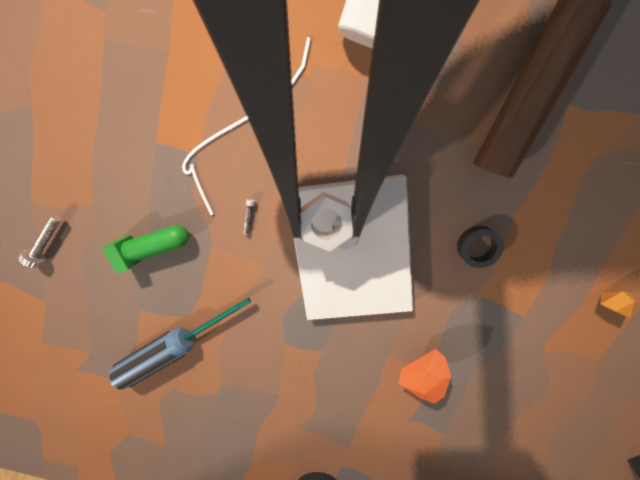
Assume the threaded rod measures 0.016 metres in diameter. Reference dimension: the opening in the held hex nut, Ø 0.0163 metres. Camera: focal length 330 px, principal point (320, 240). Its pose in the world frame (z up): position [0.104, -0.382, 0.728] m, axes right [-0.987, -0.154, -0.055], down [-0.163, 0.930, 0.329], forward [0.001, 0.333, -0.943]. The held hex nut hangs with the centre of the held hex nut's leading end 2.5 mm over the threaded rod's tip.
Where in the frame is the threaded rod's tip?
(345, 237)

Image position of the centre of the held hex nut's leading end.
(325, 217)

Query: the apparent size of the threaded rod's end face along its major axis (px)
25 px

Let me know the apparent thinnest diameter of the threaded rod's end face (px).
24 px

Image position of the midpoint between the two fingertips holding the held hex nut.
(326, 227)

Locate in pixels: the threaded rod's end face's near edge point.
(345, 225)

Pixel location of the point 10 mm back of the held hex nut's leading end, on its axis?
(326, 222)

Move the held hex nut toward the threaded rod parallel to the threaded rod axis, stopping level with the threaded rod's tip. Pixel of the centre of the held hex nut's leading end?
(326, 216)

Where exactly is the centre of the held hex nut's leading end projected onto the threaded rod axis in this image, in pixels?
(345, 239)

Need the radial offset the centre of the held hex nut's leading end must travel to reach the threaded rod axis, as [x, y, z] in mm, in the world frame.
[-12.9, 10.4, 0.0]

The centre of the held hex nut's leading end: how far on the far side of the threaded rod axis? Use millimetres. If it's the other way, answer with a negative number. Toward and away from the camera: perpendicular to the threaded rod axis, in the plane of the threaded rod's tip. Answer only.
-12.1

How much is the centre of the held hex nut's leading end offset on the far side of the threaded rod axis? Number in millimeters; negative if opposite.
-12.1

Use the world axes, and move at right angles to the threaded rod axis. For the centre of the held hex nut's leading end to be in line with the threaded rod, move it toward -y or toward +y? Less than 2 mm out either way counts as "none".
+y

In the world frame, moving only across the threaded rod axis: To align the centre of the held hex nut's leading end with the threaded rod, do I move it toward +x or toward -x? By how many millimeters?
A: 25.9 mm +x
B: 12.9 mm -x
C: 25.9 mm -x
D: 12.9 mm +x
B

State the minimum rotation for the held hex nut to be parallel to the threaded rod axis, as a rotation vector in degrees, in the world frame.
[-1, 4, 0]

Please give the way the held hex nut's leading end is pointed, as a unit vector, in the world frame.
[0.08, 0.01, -1.00]

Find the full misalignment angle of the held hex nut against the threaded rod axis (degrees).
5°
